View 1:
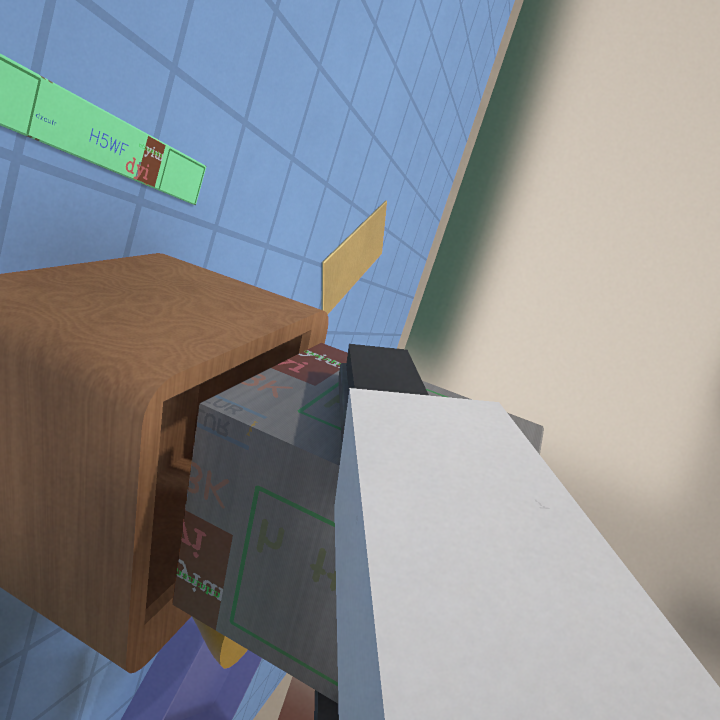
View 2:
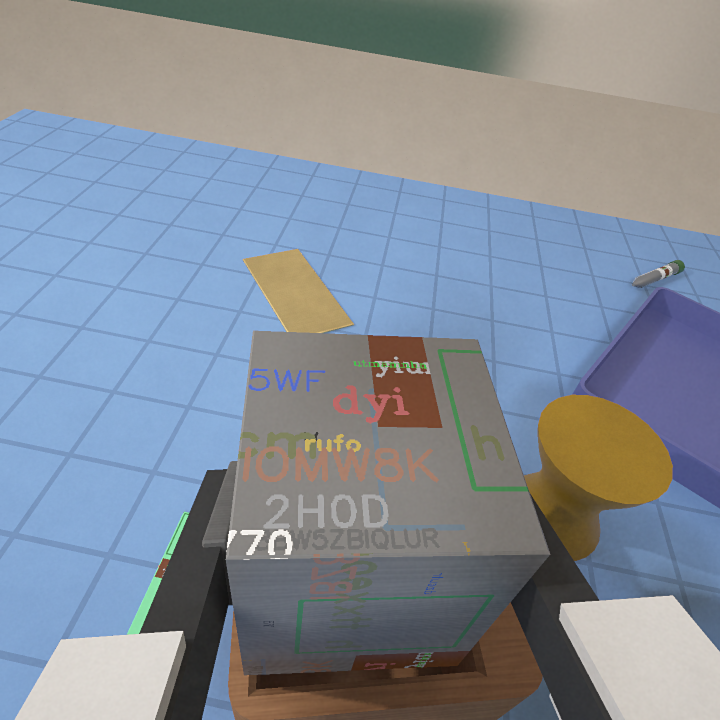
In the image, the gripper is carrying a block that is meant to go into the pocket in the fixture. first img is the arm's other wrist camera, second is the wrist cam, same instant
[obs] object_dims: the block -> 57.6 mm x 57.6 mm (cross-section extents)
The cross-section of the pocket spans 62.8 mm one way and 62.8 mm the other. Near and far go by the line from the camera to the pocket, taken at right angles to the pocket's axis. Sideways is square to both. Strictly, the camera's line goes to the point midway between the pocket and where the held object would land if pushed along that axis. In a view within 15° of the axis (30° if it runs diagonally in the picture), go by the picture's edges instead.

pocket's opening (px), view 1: [237, 460]
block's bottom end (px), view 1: [253, 459]
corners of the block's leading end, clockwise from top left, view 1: [198, 402], [319, 342], [286, 493], [170, 603]
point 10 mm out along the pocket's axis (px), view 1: [266, 474]
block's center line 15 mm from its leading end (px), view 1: [299, 480]
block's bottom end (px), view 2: [347, 565]
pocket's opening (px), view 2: [360, 566]
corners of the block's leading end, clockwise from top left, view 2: [259, 483], [424, 483], [456, 666], [243, 675]
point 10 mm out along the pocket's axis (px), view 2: [363, 552]
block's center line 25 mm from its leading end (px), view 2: [356, 526]
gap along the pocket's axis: 6.1 mm
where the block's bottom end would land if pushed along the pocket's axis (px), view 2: [345, 573]
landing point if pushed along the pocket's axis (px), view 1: [235, 450]

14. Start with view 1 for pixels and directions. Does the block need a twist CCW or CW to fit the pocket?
It needs a 2° twist CCW.

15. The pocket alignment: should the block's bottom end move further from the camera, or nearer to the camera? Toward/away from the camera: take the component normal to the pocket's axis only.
further
